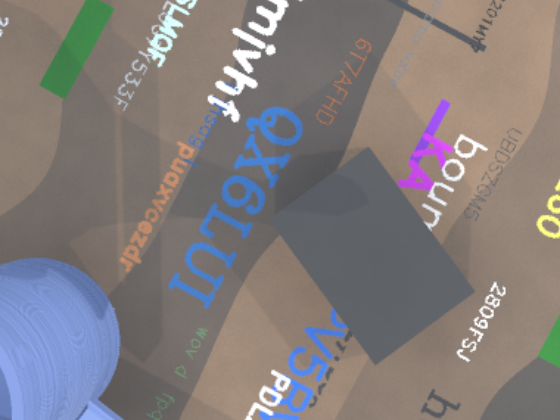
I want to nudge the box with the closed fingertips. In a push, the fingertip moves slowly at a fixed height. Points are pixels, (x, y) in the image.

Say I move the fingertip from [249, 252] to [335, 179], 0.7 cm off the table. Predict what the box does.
It slides, and turns clockwise by about 45° (seen from above).
